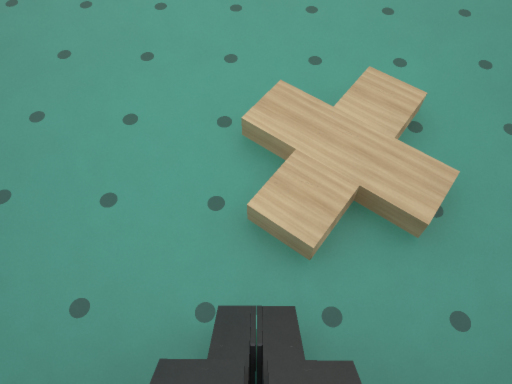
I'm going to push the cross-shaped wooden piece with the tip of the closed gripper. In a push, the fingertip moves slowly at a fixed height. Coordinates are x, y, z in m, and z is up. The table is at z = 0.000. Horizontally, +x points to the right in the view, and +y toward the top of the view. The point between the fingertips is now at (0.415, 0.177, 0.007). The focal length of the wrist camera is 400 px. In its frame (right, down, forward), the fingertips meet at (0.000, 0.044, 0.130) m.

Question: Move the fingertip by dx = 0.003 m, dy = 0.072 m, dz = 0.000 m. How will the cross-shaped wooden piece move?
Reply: It slides, and turns clockwise by about 30° (seen from above).
